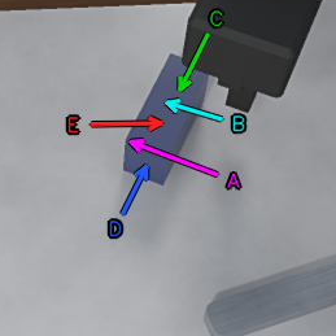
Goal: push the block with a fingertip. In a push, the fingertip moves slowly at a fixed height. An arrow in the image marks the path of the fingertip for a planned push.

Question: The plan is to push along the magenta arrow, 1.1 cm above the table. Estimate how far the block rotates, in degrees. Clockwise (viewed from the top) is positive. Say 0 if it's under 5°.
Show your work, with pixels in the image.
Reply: The push goes from (216, 174) to (131, 141).
In the image, it goes mostly left.
The center of mass is at (166, 118). Projected to the push's height, it's at (165, 125).
The push's line passes below the center of mass.
Pushing left, below the center of mass, turns it clockwise.
Answer: 46
